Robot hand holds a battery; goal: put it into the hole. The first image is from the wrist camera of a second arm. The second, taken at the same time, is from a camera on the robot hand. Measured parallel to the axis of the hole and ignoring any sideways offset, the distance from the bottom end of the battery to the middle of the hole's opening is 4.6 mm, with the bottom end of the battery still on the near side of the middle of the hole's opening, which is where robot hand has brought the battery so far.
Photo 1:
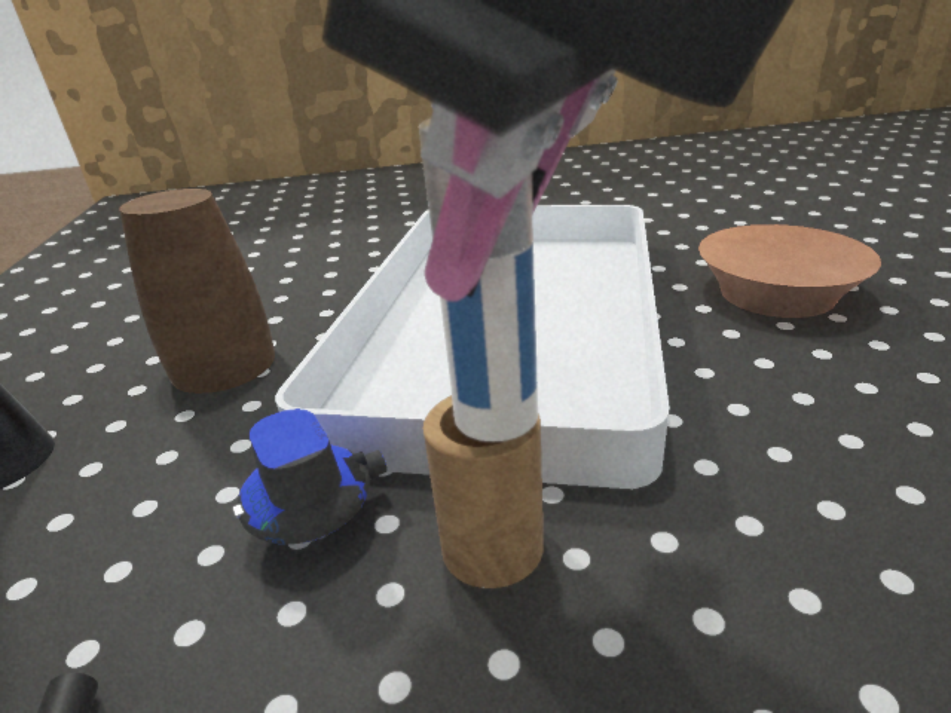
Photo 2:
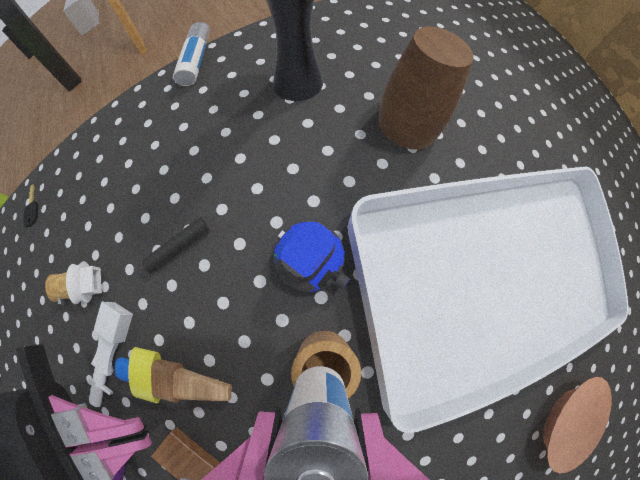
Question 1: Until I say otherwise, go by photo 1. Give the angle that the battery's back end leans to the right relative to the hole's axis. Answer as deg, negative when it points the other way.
0
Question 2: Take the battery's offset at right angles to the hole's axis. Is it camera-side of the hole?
Yes.
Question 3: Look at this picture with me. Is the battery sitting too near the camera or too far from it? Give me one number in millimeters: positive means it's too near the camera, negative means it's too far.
+4.8 mm
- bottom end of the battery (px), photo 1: (496, 415)
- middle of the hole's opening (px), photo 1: (481, 420)
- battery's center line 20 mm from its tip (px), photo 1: (491, 347)
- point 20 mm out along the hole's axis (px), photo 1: (475, 354)
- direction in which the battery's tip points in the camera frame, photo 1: [0.07, 0.84, 0.54]
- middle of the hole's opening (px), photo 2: (326, 374)
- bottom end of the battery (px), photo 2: (319, 389)
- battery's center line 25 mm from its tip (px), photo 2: (318, 409)
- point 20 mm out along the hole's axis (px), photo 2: (327, 387)
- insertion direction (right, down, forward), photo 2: [0.00, 0.22, 0.98]
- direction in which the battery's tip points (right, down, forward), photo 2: [0.01, 0.22, 0.98]
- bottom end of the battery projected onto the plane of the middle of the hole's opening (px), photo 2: (319, 386)
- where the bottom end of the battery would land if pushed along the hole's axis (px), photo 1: (497, 430)
